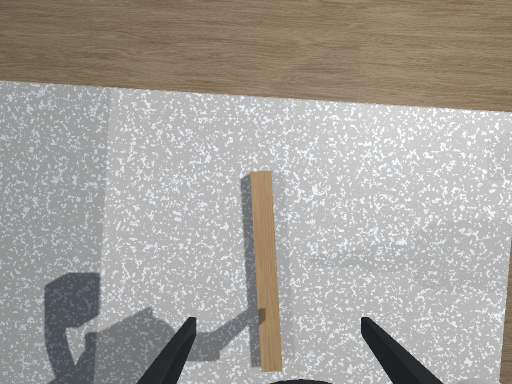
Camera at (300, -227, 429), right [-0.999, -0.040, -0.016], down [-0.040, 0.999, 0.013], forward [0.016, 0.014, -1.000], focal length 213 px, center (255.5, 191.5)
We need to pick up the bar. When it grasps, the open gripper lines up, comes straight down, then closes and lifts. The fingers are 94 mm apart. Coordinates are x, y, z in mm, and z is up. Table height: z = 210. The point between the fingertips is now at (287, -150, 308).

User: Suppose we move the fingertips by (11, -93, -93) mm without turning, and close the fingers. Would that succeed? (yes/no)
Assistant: yes

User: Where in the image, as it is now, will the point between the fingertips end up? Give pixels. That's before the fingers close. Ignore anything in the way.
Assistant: (263, 173)

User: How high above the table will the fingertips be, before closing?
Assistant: 5 mm
